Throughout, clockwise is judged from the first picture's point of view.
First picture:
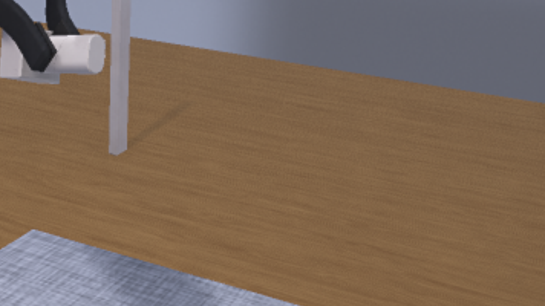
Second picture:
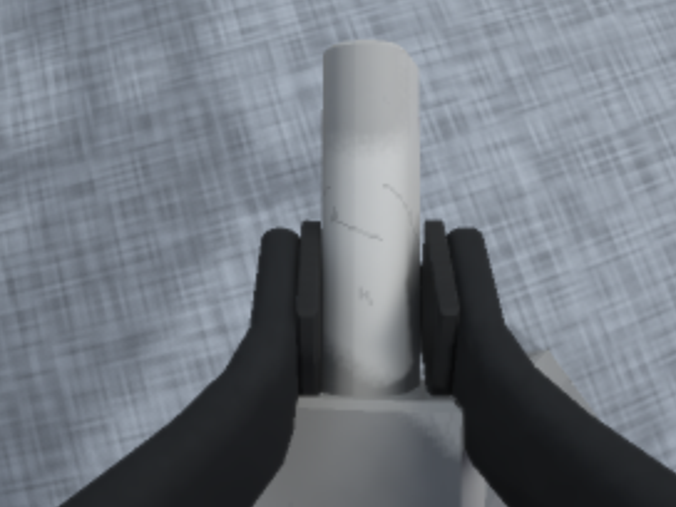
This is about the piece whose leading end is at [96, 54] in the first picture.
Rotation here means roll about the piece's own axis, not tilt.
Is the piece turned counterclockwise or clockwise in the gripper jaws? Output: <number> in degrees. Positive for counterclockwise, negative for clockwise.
-15
